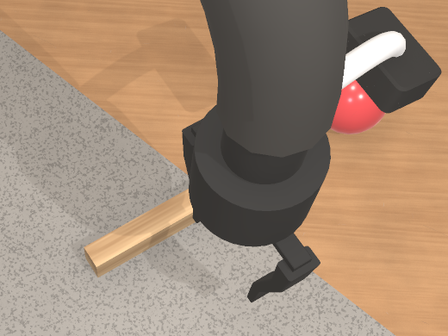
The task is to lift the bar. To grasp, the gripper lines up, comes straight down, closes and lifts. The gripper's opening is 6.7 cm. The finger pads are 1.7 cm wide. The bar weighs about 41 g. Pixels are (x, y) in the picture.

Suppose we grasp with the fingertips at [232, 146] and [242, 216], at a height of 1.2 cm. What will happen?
A finger catches its edge, and pushes it aside.
